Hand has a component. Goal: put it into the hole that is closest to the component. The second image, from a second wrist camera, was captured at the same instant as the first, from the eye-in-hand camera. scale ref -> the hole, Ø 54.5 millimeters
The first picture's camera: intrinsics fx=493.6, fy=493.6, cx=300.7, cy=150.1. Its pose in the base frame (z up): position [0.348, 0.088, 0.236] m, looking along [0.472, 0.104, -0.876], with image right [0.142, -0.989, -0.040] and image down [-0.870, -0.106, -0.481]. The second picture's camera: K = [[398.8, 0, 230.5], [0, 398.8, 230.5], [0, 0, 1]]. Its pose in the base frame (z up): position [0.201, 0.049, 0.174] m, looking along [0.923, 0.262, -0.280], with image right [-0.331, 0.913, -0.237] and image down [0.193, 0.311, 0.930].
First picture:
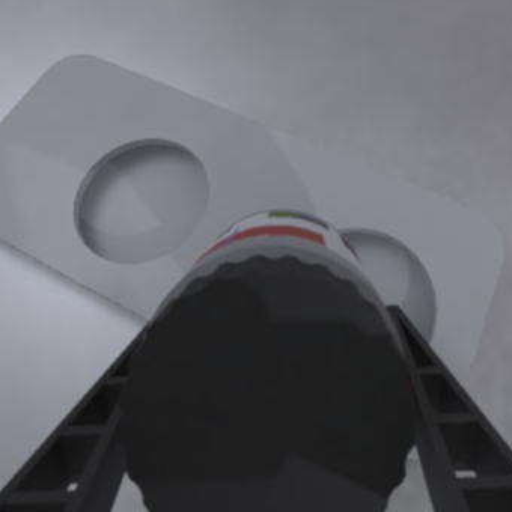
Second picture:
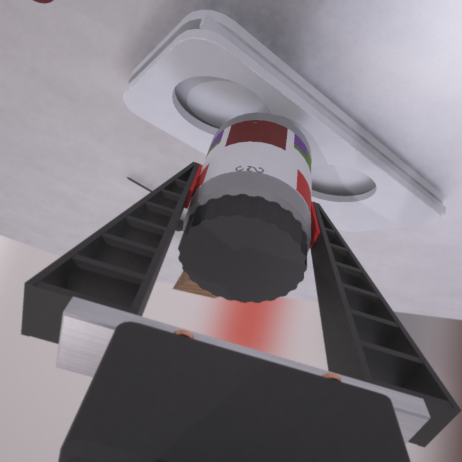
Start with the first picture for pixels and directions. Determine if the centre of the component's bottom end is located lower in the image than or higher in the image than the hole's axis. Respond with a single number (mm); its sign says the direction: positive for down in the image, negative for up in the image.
+0.8
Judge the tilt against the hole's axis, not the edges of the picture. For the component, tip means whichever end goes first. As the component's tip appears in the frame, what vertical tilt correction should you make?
Tip tilted down
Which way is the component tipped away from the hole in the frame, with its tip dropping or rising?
rising
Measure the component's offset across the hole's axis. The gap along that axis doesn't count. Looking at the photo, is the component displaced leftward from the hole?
Yes
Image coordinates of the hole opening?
[359, 300]
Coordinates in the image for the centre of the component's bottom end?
[281, 291]
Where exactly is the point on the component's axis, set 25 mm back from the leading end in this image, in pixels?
[278, 317]
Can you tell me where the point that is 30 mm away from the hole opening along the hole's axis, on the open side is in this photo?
[365, 279]
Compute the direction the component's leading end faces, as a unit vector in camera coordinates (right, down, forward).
[-0.01, 0.00, 1.00]
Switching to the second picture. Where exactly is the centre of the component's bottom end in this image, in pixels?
[259, 157]
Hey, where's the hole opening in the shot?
[221, 111]
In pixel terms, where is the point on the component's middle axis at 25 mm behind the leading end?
[254, 186]
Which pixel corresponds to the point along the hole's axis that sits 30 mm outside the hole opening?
[207, 160]
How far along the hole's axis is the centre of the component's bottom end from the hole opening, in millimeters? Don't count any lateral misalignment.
19.6 mm
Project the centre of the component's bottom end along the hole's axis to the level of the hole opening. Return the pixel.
[267, 125]
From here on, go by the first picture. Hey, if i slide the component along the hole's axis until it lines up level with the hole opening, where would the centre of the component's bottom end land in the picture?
[285, 303]
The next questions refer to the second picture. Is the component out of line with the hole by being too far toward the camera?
No
